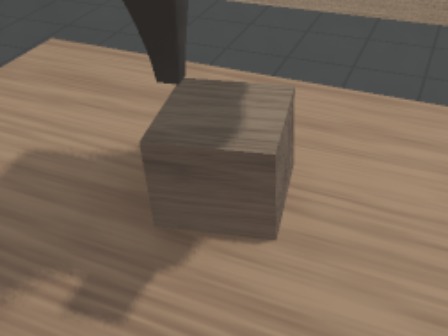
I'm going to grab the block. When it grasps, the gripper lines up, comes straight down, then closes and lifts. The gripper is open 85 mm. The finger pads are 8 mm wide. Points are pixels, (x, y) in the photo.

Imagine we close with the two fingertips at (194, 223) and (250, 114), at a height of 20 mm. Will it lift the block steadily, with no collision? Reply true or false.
true
